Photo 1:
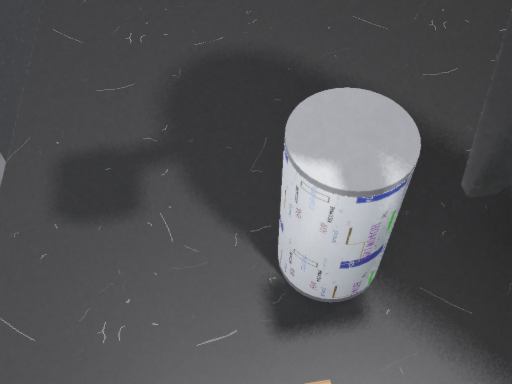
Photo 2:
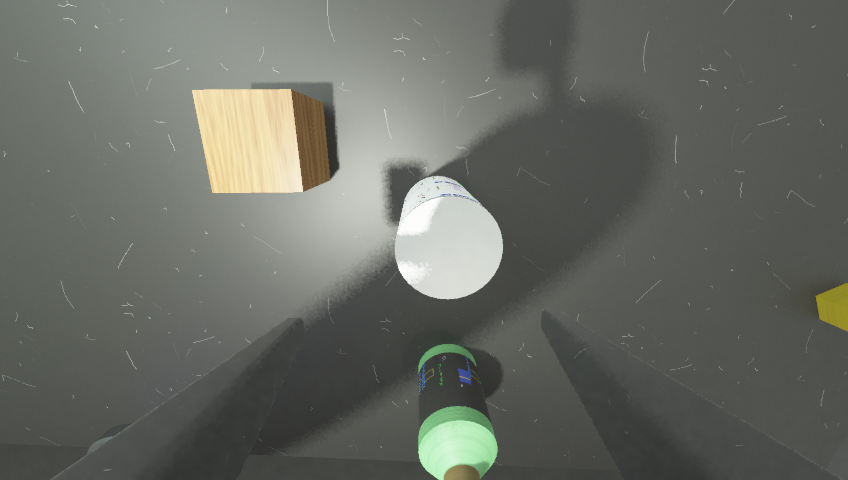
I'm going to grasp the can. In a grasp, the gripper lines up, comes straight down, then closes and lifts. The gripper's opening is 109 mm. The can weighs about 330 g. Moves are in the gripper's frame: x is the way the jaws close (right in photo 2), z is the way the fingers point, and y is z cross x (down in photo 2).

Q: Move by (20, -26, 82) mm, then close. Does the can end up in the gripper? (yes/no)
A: yes
